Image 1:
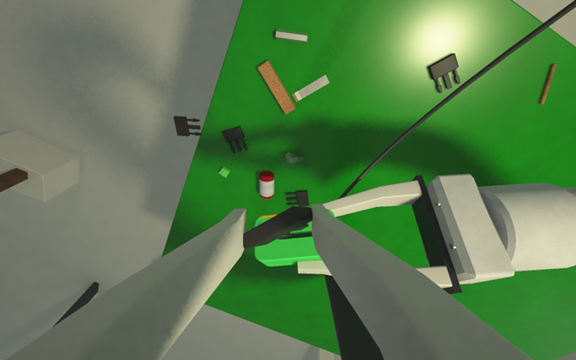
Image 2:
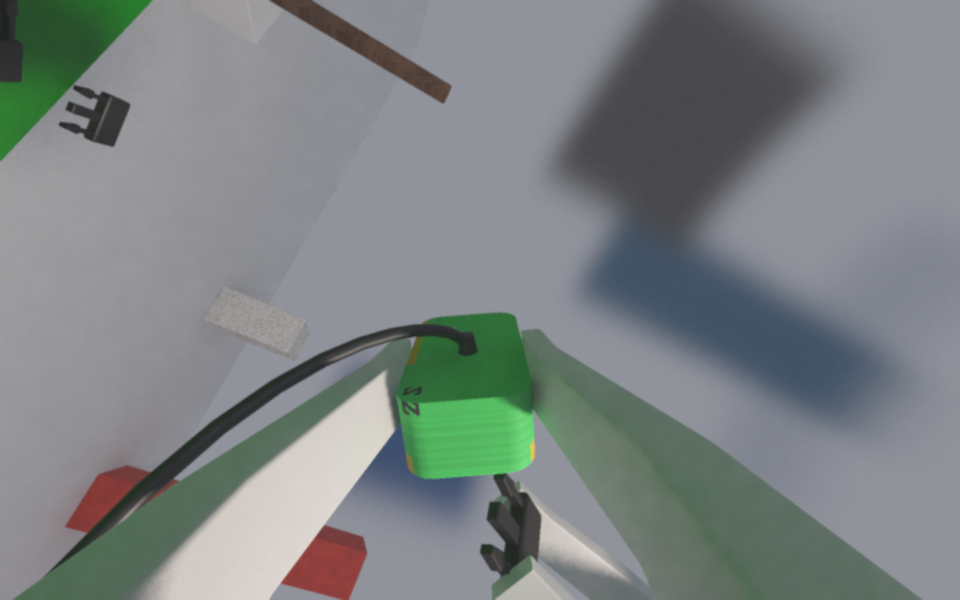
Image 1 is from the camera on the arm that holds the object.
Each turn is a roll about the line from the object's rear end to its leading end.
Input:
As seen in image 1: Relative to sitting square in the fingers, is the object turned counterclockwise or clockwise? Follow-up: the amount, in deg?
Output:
Counterclockwise, 22°
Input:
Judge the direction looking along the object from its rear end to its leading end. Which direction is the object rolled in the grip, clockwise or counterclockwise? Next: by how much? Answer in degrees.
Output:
Counterclockwise, 22°
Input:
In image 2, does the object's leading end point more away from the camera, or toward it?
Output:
Toward
